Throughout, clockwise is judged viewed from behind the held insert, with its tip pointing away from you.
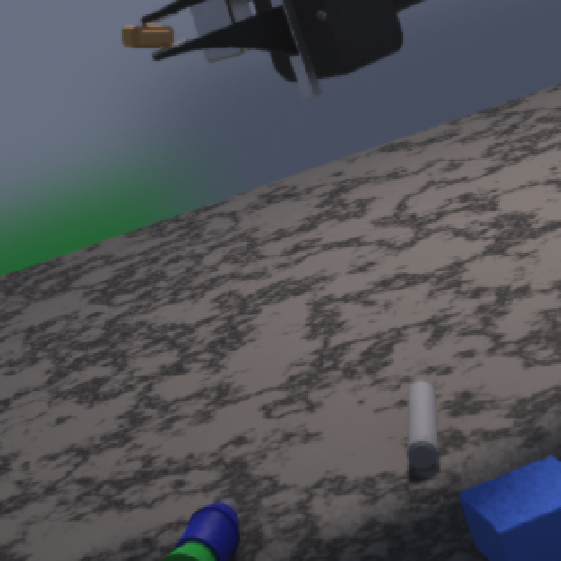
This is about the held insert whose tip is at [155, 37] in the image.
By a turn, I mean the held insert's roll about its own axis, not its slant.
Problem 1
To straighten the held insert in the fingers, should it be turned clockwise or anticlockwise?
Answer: Clockwise
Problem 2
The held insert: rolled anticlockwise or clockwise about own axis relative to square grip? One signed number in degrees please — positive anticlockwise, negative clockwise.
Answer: 18
